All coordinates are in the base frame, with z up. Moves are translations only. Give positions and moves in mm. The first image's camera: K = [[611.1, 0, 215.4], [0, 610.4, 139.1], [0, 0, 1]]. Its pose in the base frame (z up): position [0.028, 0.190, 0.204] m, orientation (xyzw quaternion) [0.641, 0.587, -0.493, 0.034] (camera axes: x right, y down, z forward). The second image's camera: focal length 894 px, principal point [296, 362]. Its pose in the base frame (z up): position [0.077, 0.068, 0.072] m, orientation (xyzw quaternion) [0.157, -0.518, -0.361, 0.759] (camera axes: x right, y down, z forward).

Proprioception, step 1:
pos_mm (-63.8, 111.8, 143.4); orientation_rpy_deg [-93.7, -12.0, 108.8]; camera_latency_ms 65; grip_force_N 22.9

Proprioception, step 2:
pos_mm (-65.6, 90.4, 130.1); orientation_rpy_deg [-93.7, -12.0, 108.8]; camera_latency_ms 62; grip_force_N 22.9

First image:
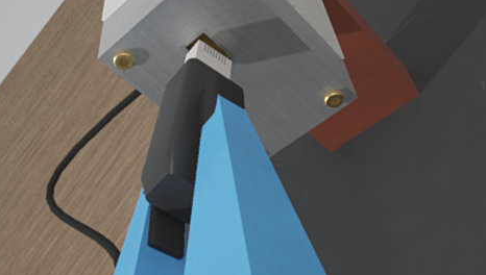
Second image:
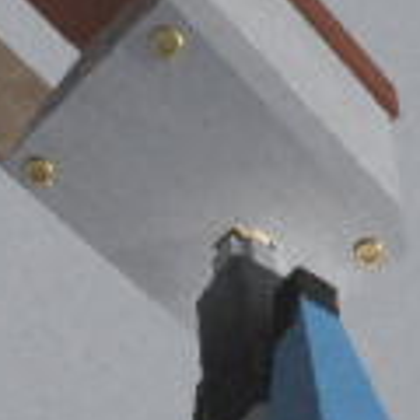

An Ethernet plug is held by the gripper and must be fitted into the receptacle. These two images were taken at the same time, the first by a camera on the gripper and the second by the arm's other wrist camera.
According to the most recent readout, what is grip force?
22.9 N
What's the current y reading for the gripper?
90.4 mm
